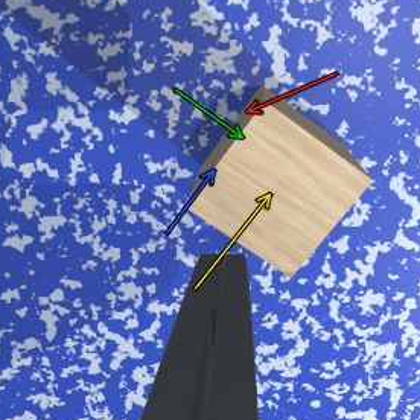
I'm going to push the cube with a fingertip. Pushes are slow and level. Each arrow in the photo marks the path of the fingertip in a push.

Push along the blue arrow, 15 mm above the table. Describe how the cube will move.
It slides, and turns clockwise by about 20° (seen from above).
